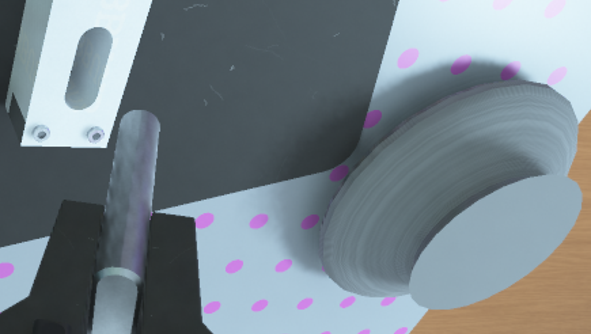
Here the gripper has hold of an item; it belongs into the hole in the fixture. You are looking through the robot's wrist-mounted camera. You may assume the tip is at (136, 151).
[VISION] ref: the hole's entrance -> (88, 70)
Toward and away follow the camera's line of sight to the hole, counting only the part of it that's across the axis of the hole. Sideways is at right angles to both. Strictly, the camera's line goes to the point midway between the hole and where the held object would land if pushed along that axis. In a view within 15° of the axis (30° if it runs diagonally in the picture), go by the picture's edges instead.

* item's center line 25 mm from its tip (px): (127, 211)
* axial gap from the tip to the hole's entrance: 36.1 mm
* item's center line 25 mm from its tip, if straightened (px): (171, 210)
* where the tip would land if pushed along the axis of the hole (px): (95, 82)
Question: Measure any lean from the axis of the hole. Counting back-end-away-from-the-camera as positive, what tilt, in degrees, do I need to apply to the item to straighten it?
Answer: 13 degrees
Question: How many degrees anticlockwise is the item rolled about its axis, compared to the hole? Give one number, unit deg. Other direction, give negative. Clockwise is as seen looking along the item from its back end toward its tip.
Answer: 11
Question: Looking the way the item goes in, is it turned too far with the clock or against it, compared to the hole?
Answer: Against it
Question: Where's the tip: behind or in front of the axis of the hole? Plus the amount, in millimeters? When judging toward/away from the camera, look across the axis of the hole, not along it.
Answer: 5.2 mm behind
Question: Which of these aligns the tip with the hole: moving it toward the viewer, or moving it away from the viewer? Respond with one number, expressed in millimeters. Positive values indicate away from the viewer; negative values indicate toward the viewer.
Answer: -5.2
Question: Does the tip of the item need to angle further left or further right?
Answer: Further left
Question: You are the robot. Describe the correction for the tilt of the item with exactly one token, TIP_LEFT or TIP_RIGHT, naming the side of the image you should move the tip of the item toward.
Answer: TIP_LEFT
